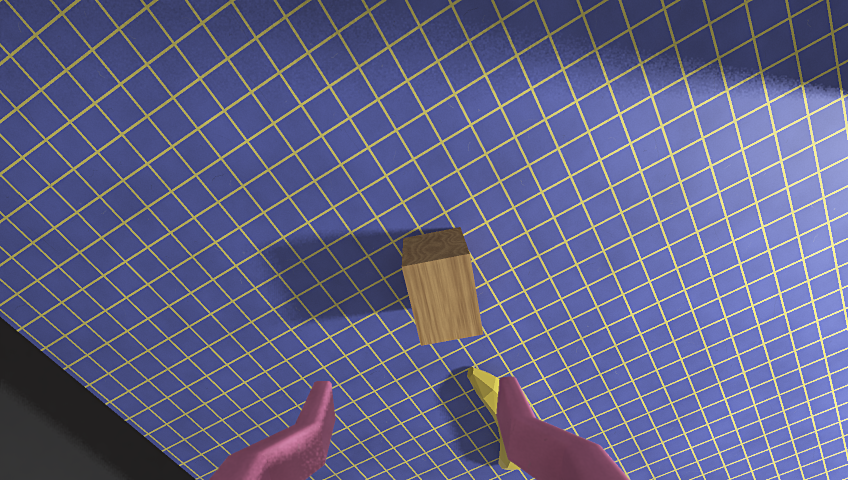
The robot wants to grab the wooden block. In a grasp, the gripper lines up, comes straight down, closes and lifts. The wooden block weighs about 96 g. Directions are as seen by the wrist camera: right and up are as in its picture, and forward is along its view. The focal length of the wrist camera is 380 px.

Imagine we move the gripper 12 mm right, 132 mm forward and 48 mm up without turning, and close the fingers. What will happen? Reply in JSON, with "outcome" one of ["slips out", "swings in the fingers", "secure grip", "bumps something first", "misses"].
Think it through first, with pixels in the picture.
Open fingertips: [393, 259] and [479, 258]
Their height above the table: 30 mm
Way in: clear.
The fingers overlap it by 23 mm from their tips.
Width at the pads: 49 mm
Once gripped, the pads press on it about 5° from head-on.
Weight: about 96 g
Center of mass: [441, 284], 25 mm horizontally from the middle of where it's gripped
The pads can hold that.
Answer: {"outcome": "secure grip"}

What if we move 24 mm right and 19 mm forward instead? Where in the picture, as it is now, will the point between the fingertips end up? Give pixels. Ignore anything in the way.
[471, 381]

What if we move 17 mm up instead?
[416, 354]

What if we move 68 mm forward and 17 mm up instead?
[418, 318]

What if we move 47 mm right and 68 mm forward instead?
[501, 349]

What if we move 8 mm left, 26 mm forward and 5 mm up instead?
[400, 363]

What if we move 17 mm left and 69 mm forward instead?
[388, 348]
